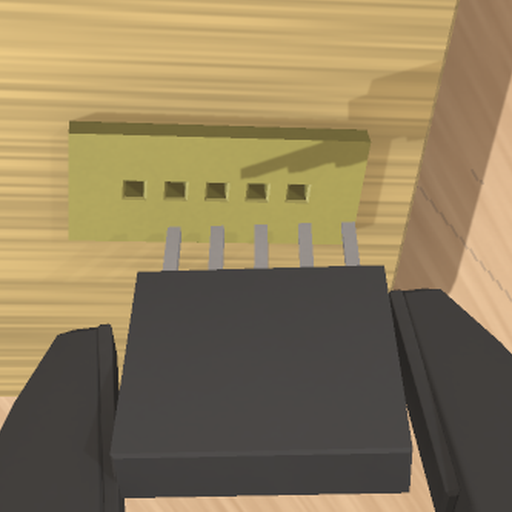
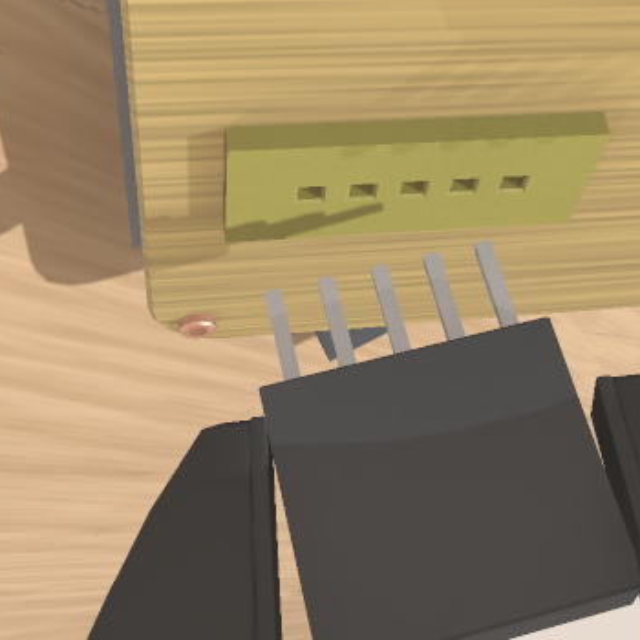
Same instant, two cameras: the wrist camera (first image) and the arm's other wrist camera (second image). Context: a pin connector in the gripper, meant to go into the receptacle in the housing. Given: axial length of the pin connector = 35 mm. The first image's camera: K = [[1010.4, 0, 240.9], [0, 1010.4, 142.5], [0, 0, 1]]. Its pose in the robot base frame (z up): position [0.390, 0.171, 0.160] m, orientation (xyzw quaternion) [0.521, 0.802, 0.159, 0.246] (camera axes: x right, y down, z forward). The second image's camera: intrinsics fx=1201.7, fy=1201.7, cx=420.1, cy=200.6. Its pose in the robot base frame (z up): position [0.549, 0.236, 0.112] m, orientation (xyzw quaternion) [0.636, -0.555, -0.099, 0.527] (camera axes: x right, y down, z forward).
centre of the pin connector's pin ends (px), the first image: (261, 229)
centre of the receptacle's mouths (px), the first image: (217, 192)
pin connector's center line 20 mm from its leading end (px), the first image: (261, 354)
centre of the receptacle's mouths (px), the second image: (413, 189)
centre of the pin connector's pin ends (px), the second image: (378, 269)
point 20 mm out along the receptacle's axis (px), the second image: (447, 376)
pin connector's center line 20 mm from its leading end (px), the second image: (435, 467)
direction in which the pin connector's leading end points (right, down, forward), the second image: [-0.26, -0.82, 0.51]
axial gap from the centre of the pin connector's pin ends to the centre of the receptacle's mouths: 8.2 mm
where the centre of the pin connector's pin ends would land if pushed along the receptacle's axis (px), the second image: (367, 195)
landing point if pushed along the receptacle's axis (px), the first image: (253, 188)

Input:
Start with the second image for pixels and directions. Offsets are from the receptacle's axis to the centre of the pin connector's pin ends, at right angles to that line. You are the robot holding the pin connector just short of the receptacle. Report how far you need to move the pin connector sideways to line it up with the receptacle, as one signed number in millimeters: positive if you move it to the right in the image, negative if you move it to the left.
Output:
+4.5 mm

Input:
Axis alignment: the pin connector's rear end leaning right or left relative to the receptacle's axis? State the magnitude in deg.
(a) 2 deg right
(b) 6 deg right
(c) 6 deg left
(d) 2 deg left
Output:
b

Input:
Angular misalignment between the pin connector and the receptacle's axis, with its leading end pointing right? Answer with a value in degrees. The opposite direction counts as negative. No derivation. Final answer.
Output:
-6

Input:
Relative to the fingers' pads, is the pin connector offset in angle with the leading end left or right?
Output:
left

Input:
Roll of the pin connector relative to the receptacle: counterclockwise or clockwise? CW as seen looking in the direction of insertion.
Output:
counterclockwise

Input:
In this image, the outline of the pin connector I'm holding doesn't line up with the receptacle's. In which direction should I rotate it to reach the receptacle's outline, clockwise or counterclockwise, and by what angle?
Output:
Clockwise, 8°.

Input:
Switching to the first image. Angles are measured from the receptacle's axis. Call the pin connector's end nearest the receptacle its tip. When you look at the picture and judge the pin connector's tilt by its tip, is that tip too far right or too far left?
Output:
The tip is too far right.

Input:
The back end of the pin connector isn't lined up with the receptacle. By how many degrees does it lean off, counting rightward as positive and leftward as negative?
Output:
-6°
